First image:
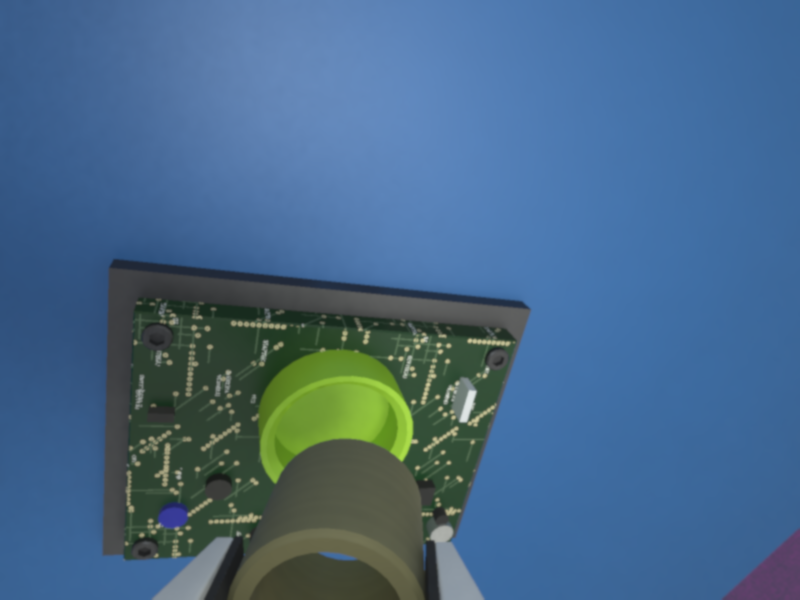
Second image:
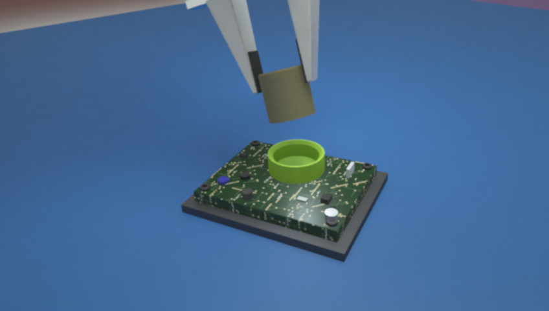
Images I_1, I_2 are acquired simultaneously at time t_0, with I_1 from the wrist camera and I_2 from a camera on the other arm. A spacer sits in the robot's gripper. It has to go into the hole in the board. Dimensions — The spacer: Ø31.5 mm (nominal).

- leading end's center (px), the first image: (346,507)
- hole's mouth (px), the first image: (339,441)
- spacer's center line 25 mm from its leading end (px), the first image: (331,592)
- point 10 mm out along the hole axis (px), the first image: (345,468)
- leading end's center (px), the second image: (292,117)
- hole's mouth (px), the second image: (296,152)
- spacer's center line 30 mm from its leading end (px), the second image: (282,72)
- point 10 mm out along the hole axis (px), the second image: (295,139)
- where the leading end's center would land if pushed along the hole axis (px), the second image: (293,150)
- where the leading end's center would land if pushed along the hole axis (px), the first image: (329,434)
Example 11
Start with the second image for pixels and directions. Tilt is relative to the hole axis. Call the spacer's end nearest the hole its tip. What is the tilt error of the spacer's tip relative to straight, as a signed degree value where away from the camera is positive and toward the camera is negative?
-17.7°
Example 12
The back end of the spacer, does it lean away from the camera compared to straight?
Yes
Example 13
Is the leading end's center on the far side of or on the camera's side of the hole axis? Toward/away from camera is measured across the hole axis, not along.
far side
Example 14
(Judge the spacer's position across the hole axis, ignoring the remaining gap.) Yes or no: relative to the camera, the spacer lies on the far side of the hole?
Yes
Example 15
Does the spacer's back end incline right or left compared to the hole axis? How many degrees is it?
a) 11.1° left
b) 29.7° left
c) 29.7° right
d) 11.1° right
a
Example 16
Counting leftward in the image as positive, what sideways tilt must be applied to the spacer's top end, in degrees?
-11.1°
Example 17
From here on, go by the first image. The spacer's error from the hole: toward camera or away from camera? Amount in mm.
Toward camera, 3.1 mm.
